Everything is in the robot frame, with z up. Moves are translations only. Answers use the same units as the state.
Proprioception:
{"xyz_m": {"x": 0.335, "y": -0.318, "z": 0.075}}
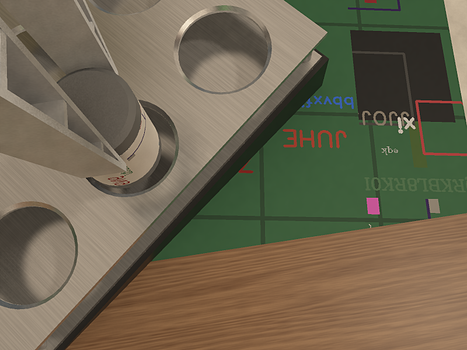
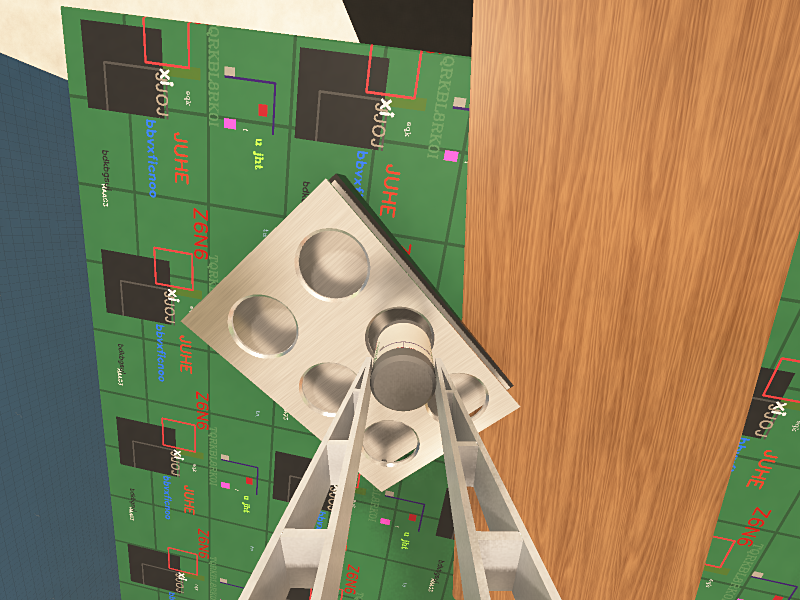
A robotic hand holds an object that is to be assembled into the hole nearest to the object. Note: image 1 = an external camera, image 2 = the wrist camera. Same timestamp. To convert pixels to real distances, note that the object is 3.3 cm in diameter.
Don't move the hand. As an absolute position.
{"x": 0.335, "y": -0.318, "z": 0.075}
